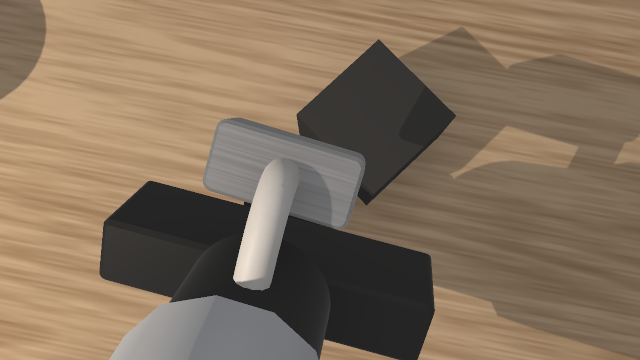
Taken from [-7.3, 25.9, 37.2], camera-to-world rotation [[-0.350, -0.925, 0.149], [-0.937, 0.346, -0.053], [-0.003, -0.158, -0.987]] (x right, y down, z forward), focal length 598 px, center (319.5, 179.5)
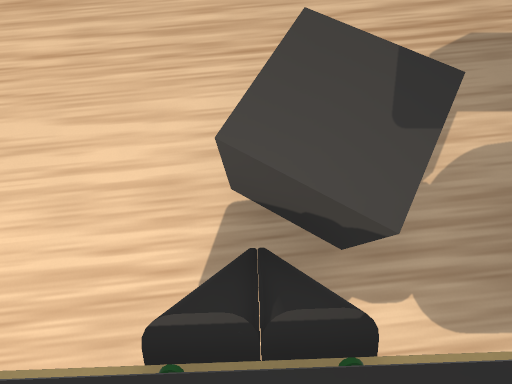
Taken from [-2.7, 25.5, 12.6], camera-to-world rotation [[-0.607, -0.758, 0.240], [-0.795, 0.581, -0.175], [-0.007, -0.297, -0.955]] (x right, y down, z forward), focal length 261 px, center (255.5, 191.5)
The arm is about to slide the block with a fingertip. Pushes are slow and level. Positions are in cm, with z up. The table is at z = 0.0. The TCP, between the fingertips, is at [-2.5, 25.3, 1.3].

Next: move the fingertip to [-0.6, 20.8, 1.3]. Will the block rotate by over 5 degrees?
No
